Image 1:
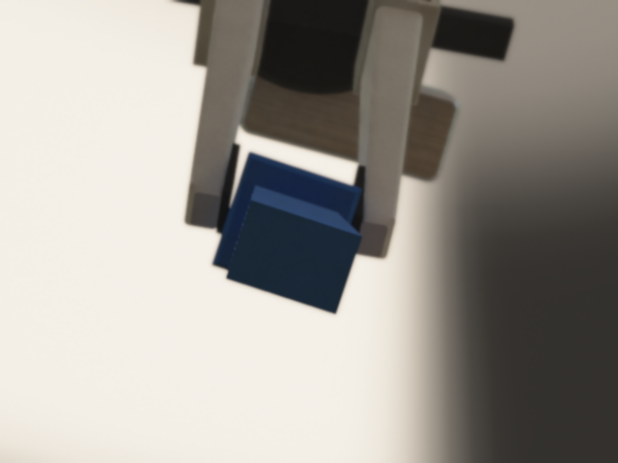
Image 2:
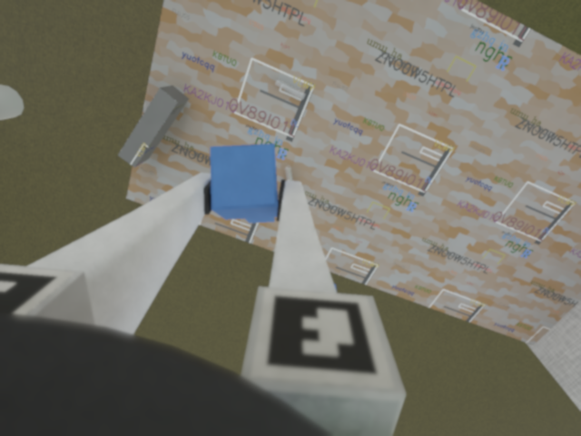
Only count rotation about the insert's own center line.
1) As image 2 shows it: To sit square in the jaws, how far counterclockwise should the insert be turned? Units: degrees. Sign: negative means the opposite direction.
-8
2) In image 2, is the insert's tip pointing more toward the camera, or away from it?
Away
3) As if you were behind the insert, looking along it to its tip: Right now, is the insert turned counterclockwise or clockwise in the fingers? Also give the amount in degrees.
Counterclockwise, 8°
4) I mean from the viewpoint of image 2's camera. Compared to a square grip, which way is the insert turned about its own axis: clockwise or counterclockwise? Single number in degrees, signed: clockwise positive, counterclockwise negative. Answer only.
-8
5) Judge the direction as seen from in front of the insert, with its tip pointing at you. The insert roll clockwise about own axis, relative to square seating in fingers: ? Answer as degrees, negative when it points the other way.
+8
